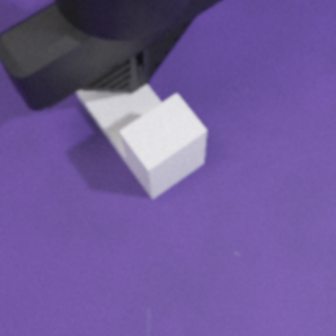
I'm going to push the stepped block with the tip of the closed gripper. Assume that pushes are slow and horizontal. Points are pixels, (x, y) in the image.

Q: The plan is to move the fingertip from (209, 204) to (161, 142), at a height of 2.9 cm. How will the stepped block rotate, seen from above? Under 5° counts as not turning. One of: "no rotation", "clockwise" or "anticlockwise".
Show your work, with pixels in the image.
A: In the image, it goes mostly up.
The center of mass is at (152, 136). Projected to the push's height, it's at (151, 130).
The push's line passes through the center of mass.
Pushing up, through the center of mass, slides it with almost no turn.
Answer: no rotation
